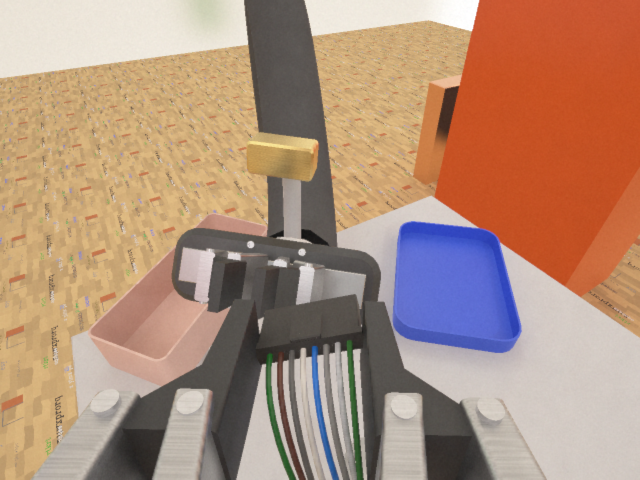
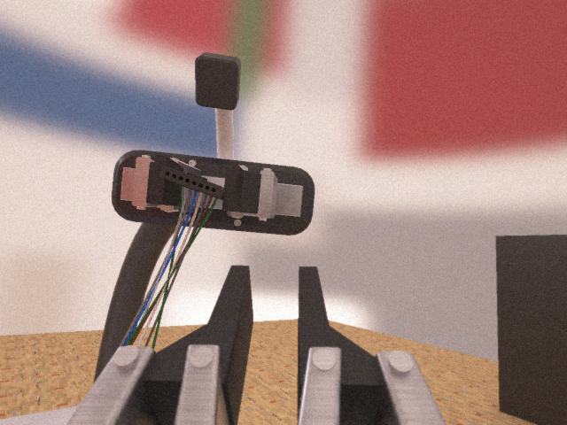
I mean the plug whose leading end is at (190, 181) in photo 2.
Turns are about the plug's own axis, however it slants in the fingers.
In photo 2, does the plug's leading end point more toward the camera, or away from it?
Toward
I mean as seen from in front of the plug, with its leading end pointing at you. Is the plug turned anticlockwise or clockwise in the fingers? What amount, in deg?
14° clockwise
